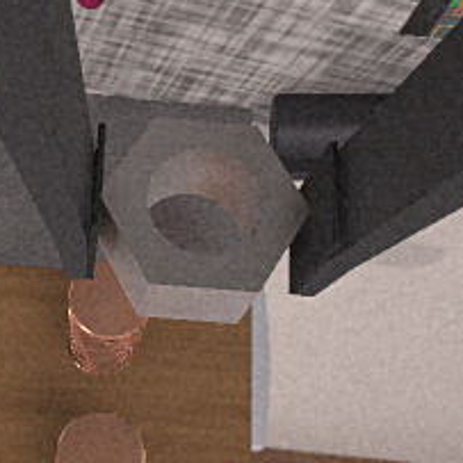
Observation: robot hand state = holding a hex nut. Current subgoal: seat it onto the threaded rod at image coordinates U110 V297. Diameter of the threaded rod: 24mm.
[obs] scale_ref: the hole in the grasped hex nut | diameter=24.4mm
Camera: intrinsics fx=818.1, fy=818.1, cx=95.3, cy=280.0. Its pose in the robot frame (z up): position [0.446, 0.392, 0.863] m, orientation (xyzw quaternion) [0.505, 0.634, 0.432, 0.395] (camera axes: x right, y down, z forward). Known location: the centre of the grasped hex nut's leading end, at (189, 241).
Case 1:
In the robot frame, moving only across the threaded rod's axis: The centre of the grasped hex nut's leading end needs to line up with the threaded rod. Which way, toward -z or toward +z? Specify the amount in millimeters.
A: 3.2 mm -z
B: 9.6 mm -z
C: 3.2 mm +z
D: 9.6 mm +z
C
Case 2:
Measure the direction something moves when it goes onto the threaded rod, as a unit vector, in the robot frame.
[0.99, 0.14, 0.00]
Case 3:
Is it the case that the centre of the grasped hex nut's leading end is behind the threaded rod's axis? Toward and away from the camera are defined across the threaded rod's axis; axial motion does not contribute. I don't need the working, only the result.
Yes
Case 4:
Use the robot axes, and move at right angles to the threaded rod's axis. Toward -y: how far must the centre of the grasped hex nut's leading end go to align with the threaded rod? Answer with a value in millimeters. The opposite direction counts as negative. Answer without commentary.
15.6
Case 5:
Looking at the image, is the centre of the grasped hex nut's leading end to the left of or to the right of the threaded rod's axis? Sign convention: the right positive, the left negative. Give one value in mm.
14.6
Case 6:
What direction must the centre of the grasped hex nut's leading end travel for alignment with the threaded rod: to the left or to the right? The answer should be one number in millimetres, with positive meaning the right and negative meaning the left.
-14.6
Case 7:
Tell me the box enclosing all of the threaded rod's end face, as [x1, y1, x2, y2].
[70, 260, 149, 336]
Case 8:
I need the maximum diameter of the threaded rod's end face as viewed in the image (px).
79 px
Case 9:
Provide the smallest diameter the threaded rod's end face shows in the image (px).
75 px
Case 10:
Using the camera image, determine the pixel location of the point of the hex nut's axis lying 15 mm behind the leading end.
(200, 212)
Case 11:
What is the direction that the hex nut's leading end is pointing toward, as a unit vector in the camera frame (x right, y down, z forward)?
[-0.06, 0.36, 0.93]
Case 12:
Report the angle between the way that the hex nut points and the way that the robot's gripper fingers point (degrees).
3°
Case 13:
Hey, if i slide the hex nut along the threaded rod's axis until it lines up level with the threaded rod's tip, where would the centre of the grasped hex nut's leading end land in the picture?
(168, 291)
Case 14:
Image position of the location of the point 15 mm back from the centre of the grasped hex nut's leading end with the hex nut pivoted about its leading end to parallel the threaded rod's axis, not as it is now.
(199, 215)
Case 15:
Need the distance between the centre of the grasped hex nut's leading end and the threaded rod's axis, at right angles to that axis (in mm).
16.1 mm
